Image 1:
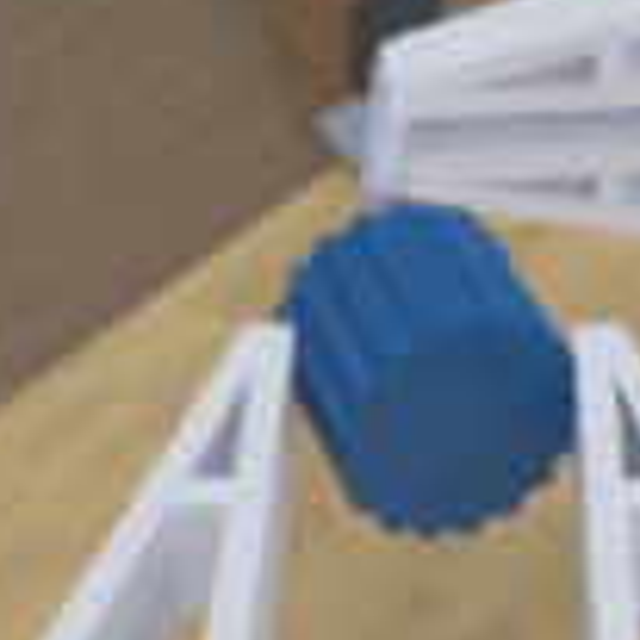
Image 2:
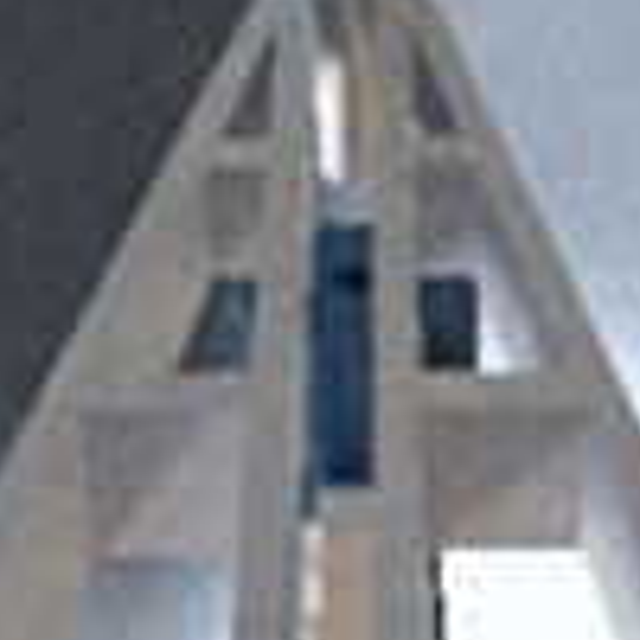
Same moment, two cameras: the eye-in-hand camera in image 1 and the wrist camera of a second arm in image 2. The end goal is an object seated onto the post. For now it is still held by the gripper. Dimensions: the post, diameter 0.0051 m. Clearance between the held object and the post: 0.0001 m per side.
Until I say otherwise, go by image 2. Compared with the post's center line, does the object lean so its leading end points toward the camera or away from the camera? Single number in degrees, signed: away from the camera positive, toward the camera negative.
22
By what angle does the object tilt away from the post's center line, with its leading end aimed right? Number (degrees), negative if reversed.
0
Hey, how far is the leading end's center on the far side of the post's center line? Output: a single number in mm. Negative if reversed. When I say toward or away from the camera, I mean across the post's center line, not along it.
-1.1
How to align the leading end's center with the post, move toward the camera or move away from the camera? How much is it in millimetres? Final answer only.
Away, 1.1 mm
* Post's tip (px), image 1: [384, 211]
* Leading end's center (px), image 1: [389, 307]
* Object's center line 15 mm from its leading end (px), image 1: [449, 406]
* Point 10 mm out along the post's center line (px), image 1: [379, 272]
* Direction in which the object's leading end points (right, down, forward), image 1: [-0.35, -0.41, 0.84]
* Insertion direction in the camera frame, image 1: [0.03, -0.45, 0.89]
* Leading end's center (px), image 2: [356, 278]
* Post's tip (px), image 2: [348, 160]
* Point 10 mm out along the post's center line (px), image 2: [350, 235]
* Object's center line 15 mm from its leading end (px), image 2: [359, 425]
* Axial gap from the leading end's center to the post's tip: 14.6 mm
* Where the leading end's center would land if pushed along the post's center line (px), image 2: [354, 169]
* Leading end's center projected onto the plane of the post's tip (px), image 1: [395, 216]
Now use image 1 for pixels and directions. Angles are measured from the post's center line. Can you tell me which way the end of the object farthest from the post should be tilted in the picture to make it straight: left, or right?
Left
